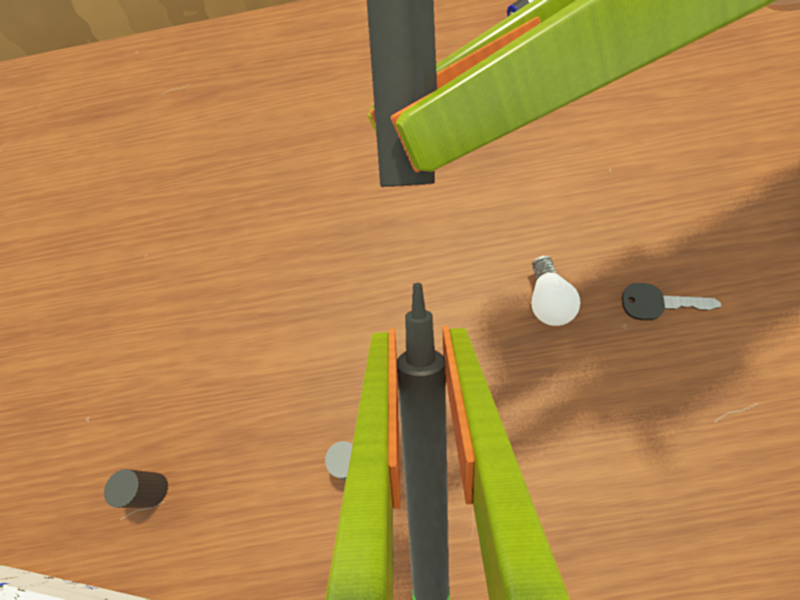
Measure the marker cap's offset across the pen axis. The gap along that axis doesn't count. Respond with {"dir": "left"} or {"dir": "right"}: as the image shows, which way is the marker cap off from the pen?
{"dir": "left"}
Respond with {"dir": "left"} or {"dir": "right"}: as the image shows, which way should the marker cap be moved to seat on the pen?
{"dir": "right"}
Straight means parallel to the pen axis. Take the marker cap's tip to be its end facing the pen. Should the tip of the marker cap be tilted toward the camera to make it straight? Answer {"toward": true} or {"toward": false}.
{"toward": false}
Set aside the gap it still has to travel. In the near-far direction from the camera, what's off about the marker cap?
It's too far from the camera.
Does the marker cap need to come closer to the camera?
Yes.
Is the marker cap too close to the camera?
No.
